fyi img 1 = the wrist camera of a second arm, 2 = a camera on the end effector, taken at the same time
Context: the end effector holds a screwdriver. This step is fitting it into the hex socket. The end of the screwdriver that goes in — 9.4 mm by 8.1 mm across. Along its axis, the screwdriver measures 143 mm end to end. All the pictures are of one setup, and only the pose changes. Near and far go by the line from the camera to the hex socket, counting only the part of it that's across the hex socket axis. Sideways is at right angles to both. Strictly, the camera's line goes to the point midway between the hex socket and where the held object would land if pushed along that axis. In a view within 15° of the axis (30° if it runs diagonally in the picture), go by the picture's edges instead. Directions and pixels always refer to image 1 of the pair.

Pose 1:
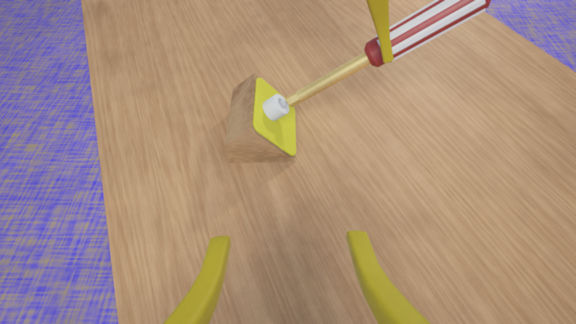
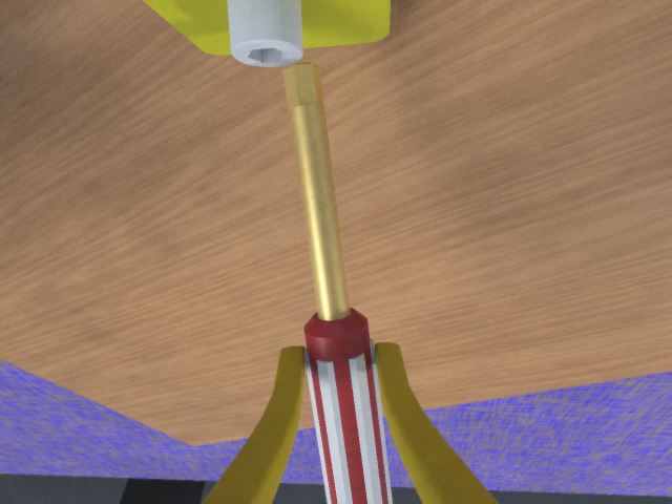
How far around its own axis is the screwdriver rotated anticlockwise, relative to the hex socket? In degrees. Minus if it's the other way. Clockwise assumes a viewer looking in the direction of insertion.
-17
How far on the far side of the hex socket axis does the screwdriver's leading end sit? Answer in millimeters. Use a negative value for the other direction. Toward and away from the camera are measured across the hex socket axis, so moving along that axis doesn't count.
9.4
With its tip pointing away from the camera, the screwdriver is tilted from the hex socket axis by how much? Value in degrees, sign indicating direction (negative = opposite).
-7
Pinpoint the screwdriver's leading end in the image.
(288, 102)
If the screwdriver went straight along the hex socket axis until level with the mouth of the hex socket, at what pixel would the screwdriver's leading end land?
(288, 102)
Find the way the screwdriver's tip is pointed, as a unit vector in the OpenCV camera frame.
[-0.82, 0.39, 0.42]
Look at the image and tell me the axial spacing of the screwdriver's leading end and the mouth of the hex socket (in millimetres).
0.6

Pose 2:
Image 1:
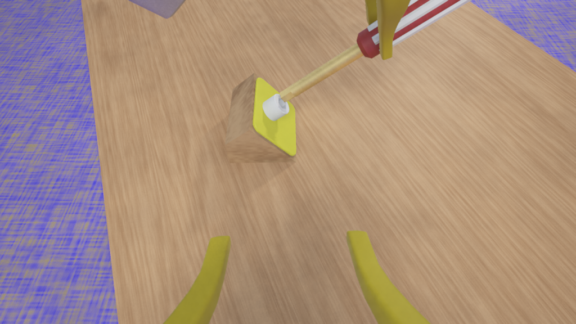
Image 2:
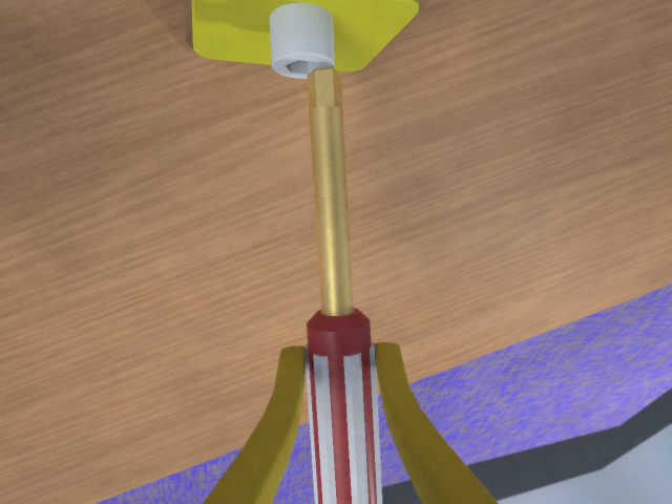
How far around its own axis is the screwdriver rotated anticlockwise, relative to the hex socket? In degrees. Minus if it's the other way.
18
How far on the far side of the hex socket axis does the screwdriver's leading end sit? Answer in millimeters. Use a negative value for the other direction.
4.5
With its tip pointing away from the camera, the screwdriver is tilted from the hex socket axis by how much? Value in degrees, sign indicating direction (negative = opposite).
-3
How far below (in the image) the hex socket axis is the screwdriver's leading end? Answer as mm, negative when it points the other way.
-3.4
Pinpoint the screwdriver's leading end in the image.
(282, 97)
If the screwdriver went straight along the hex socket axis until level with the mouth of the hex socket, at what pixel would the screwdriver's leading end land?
(282, 98)
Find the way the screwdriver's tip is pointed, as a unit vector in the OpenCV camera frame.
[-0.79, 0.39, 0.48]
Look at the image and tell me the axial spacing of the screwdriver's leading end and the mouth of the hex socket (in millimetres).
1.0

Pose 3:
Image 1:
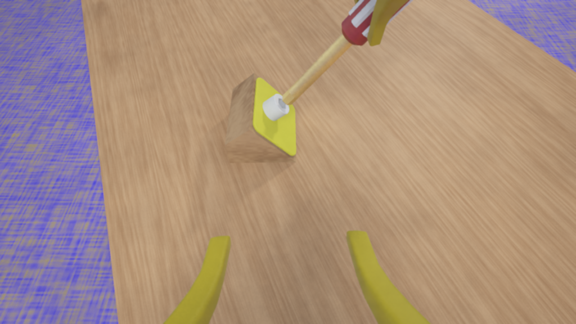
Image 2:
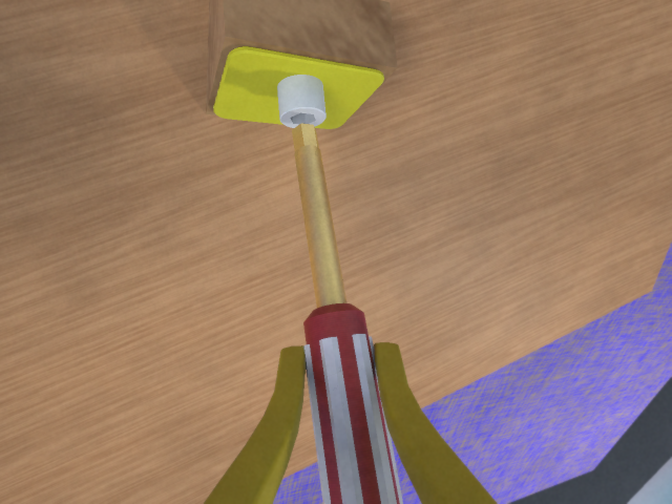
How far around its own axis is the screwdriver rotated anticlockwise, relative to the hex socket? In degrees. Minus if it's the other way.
2
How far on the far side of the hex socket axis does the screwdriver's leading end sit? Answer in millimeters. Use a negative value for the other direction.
0.0
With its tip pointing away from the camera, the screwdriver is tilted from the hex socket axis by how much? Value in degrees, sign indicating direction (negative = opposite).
10
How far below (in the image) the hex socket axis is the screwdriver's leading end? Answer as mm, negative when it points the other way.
0.0
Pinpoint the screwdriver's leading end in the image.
(286, 100)
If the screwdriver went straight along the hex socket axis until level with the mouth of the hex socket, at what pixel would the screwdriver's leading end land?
(282, 103)
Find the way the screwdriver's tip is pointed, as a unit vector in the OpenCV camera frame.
[-0.58, 0.45, 0.68]
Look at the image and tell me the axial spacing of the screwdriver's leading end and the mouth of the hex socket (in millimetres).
4.2

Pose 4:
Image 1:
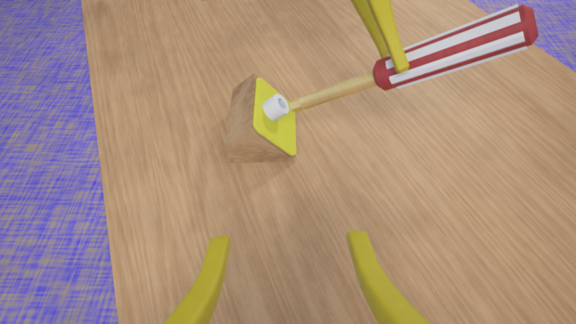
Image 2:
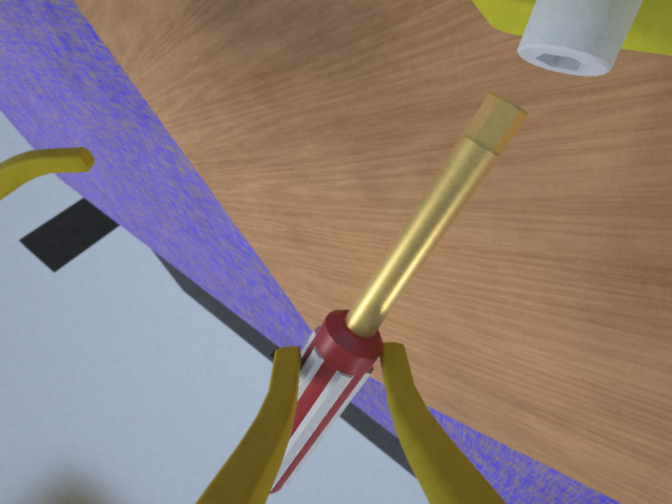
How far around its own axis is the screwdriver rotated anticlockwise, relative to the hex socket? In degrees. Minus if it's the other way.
-23
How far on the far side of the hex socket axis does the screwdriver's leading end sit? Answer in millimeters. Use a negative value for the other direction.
-4.3
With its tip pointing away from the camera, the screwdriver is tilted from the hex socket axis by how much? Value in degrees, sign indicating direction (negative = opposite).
11
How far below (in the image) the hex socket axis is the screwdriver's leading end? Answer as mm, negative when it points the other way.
6.1
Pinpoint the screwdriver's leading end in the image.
(292, 106)
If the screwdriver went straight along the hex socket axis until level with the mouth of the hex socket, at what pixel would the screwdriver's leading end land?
(284, 111)
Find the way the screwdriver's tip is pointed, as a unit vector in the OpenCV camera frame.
[-0.75, 0.16, 0.64]
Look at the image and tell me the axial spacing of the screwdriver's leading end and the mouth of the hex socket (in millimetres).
8.3
